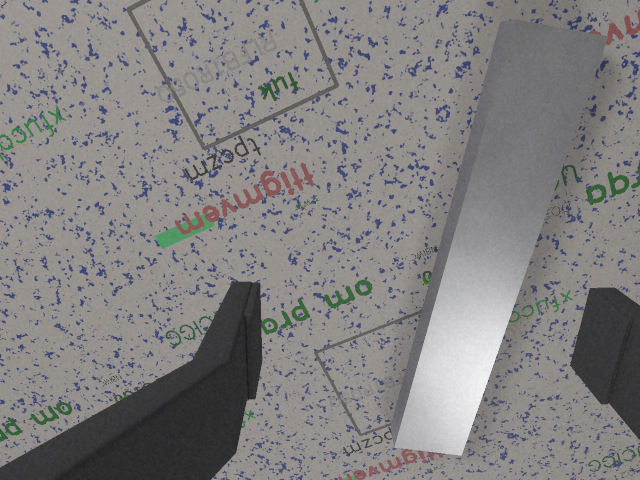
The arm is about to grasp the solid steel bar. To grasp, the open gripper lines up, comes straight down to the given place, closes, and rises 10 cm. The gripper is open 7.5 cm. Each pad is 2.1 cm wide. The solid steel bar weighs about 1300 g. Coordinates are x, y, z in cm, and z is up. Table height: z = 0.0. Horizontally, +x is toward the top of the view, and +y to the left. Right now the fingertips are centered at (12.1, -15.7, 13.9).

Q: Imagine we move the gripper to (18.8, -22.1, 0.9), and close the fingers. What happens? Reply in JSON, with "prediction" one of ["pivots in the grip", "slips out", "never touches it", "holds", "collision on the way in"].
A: {"prediction": "pivots in the grip"}

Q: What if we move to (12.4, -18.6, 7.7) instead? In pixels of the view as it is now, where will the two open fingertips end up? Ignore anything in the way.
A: (363, 221) and (574, 225)
